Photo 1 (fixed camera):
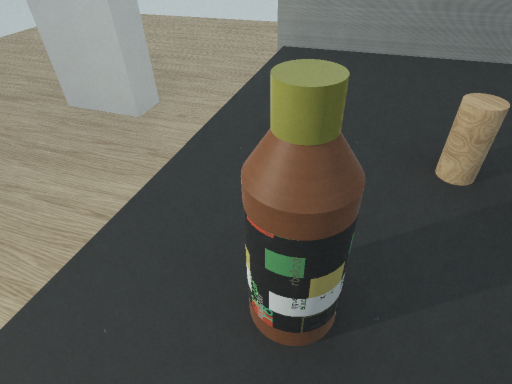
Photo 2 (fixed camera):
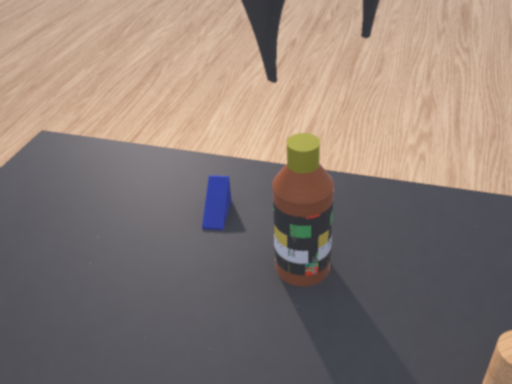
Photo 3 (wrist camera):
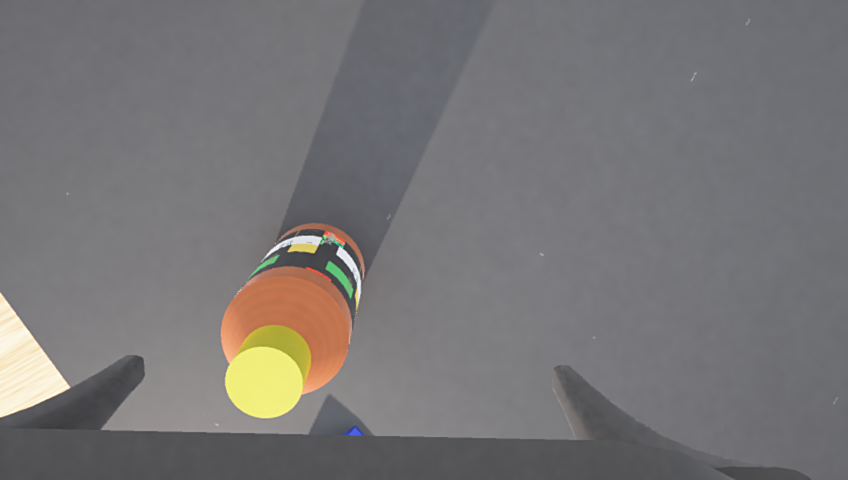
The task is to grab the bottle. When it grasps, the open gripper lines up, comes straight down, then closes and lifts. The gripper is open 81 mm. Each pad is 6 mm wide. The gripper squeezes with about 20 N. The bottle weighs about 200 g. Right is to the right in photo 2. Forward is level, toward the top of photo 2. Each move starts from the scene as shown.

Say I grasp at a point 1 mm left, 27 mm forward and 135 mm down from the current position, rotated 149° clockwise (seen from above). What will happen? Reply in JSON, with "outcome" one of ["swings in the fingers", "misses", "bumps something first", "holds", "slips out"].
{"outcome": "bumps something first"}

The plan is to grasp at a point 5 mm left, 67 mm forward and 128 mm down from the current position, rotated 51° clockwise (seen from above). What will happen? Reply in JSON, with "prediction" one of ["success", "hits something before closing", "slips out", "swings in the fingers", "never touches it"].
{"prediction": "success"}

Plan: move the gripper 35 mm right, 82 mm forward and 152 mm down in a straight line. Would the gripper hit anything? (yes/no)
yes

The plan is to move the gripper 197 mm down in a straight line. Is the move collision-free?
Yes

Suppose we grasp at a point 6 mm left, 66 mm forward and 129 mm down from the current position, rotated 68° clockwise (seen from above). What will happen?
It's held firmly, and lifts cleanly.

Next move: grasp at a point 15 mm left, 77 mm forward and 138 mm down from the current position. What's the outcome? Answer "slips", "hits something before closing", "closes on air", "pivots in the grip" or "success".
slips

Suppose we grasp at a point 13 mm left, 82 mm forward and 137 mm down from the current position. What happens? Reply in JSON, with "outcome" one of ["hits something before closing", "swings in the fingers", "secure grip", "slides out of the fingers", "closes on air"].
{"outcome": "slides out of the fingers"}

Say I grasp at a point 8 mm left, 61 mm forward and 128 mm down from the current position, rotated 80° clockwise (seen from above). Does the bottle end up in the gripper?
Yes.

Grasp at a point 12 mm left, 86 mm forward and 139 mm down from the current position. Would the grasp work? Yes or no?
No

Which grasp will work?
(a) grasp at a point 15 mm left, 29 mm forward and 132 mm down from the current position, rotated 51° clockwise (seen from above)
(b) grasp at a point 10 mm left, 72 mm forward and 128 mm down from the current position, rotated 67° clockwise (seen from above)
(b)

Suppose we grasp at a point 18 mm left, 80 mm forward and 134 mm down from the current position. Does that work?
No

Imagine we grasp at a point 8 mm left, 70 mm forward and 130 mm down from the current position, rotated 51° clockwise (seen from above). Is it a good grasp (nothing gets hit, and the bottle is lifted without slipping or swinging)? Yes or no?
Yes

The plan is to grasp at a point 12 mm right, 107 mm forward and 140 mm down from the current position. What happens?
A finger hits the bottle on the way in.

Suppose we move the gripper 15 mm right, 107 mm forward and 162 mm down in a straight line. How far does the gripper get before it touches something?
About 155 mm
